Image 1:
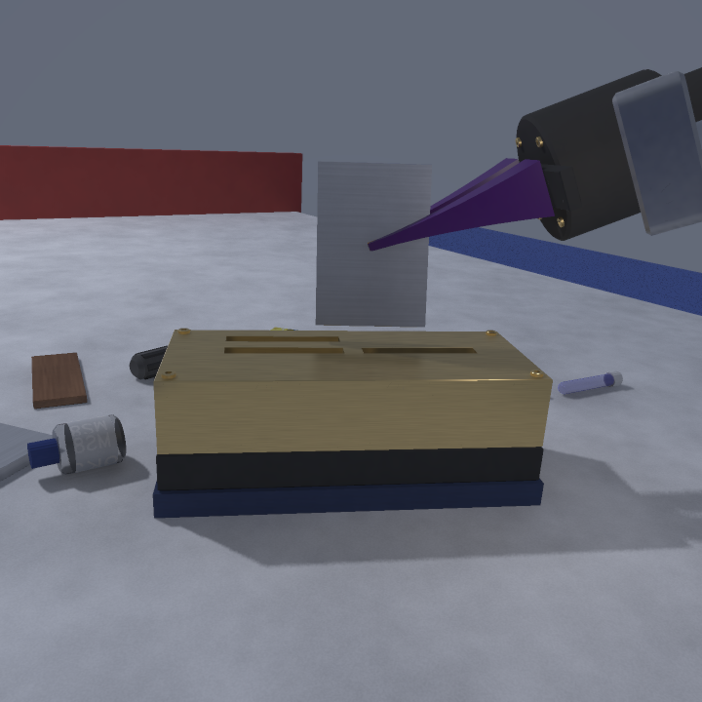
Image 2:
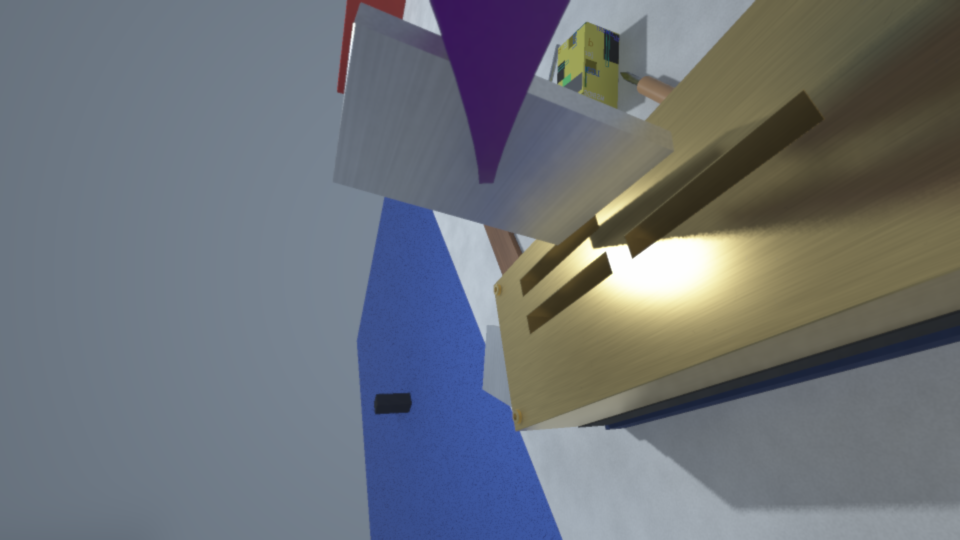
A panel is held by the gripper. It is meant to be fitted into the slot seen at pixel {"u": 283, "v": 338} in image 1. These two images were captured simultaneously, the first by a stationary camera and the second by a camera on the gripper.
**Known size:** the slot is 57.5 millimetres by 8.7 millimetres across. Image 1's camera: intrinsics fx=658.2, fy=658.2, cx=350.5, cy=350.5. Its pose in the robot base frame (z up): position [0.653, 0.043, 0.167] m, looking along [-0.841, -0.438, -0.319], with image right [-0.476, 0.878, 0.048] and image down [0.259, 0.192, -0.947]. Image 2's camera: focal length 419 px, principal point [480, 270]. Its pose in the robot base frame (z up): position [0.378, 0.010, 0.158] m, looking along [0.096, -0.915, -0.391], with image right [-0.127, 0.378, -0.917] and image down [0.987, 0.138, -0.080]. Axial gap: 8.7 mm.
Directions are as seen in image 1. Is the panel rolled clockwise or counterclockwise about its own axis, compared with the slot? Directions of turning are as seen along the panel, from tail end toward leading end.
clockwise
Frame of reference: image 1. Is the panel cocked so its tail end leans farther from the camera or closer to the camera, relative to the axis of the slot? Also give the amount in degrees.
farther, 9.6 degrees
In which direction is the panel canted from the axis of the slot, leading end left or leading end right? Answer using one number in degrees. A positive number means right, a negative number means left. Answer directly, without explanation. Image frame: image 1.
1.1
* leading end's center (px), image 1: [370, 325]
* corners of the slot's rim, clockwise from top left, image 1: [226, 336], [338, 336], [340, 341], [225, 341]
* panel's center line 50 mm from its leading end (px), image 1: [373, 225]
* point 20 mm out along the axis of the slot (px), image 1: [284, 300]
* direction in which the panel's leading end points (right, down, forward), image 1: [-0.02, 0.99, 0.16]
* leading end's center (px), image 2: [605, 198]
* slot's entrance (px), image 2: [553, 257]
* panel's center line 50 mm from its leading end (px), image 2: [454, 147]
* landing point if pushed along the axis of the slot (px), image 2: [627, 202]
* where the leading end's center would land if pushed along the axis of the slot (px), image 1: [369, 341]
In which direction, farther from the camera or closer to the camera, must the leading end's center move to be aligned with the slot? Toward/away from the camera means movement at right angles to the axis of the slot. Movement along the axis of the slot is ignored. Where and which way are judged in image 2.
farther
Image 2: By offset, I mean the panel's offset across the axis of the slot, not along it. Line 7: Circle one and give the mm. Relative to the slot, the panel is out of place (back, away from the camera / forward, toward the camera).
Forward, toward the camera, 37.1 mm
